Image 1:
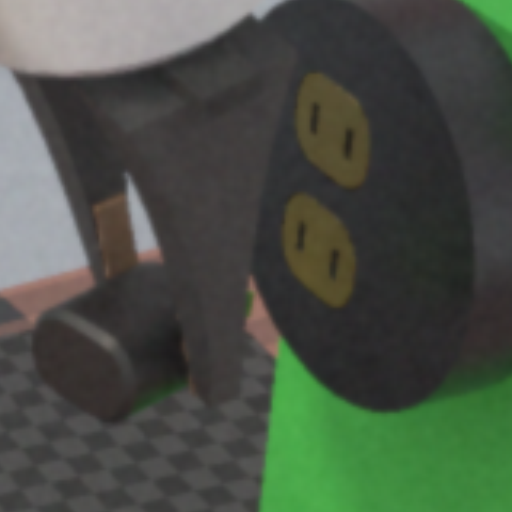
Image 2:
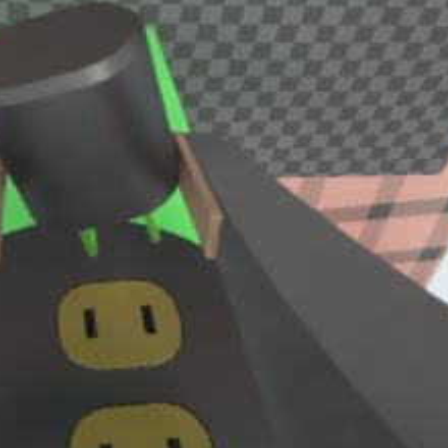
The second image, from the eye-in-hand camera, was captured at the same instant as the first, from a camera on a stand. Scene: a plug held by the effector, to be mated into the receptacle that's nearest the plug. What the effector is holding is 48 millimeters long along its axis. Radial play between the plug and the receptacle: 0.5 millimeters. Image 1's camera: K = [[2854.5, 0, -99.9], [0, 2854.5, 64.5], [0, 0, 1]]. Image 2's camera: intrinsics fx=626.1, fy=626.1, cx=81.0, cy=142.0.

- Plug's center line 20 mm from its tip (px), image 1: (167, 321)
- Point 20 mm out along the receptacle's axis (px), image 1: (239, 268)
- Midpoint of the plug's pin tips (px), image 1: (228, 289)
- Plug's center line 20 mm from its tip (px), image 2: (97, 169)
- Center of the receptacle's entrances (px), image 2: (119, 321)
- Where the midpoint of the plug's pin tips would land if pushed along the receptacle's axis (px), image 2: (116, 303)
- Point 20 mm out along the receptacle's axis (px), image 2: (126, 263)

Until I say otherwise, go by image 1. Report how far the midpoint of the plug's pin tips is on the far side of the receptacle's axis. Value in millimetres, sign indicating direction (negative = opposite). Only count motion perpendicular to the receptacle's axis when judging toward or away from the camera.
2.7
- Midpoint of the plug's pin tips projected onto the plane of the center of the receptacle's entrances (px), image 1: (315, 268)
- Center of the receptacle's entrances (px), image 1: (317, 250)

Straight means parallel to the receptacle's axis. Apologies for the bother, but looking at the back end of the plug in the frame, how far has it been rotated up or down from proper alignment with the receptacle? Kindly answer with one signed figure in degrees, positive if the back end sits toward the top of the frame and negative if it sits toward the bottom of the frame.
-10.0°
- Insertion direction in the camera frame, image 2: [-0.03, 0.75, 0.66]
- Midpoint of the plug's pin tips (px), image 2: (123, 237)

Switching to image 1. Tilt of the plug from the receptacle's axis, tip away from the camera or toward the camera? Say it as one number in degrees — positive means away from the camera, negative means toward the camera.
14.6

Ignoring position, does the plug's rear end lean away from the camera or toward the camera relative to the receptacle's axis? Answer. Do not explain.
Toward

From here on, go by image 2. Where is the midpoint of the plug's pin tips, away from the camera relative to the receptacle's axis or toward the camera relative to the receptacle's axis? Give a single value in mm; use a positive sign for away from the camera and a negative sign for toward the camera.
4.6

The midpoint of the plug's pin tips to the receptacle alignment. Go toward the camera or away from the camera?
Toward

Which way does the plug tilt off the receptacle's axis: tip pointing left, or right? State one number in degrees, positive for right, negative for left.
17.1

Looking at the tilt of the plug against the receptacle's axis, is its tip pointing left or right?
Right
